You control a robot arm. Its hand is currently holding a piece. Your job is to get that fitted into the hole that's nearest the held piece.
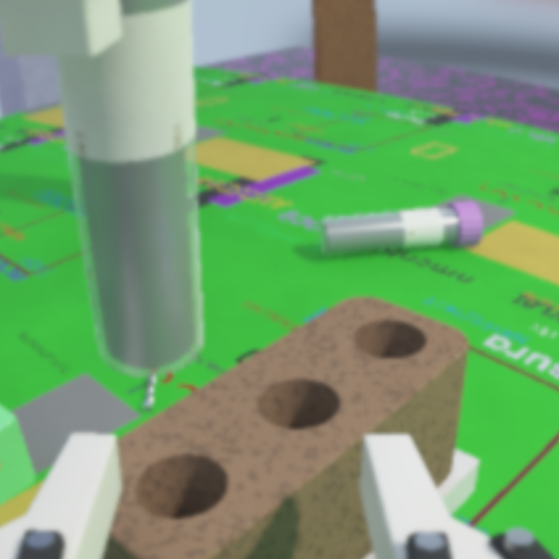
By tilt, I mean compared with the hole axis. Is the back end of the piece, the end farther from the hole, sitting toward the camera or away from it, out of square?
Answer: Toward the camera
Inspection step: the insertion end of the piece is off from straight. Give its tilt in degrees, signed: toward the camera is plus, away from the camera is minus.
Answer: -8.8°
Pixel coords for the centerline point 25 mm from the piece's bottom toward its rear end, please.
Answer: [140, 240]
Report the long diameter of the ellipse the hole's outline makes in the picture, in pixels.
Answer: 94
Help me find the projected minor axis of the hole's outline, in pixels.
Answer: 64
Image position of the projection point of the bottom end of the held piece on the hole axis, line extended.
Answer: [157, 346]
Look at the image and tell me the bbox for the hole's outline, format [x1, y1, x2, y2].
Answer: [134, 454, 228, 519]
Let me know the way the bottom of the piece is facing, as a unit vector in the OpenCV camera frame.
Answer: [-0.01, 0.72, 0.69]
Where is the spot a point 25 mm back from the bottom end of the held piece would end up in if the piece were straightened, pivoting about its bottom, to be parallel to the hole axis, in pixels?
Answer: [132, 232]
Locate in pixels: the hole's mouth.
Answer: [181, 485]
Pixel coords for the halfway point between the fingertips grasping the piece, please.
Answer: [116, 12]
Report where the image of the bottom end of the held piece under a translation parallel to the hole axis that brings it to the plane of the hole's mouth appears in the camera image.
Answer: [175, 483]
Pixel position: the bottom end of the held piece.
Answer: [151, 345]
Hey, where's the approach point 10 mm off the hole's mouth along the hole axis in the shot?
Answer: [175, 452]
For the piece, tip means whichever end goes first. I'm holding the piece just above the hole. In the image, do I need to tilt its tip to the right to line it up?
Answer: Yes
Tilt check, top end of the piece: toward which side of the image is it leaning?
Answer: Right
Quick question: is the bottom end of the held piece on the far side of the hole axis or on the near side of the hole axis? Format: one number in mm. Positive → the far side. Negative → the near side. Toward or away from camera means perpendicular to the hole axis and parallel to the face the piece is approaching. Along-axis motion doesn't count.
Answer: 0.9
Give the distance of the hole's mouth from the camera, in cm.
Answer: 16.9 cm
